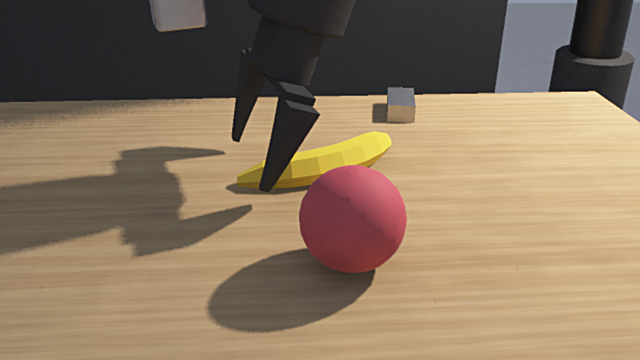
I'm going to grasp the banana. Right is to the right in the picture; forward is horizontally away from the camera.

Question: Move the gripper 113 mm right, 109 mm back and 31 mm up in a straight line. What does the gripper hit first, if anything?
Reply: The ball
